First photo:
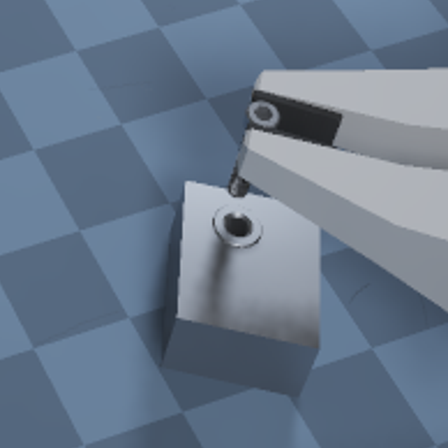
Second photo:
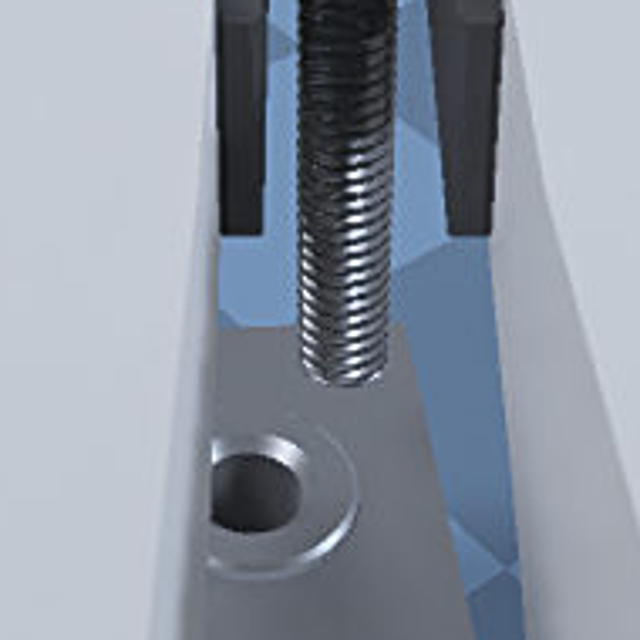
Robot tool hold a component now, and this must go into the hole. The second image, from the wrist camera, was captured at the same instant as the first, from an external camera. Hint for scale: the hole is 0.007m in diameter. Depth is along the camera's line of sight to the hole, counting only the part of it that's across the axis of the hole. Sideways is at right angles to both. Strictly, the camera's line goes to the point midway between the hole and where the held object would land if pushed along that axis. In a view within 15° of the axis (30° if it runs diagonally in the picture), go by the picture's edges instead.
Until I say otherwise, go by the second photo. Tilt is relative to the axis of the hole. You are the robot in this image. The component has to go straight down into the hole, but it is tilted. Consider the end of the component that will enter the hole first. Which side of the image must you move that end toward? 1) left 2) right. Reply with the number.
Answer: 1
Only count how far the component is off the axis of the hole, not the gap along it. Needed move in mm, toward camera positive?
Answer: 3 mm
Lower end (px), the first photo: [237, 190]
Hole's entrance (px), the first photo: [237, 224]
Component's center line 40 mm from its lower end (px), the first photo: [263, 113]
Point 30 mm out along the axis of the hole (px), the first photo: [258, 165]
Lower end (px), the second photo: [342, 359]
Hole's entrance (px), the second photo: [250, 482]
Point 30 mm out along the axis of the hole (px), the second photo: [272, 113]
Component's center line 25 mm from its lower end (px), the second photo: [347, 40]
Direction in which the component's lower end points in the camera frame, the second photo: [0.00, 0.86, 0.50]
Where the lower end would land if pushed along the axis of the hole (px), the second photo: [334, 454]
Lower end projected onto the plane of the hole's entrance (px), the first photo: [231, 207]
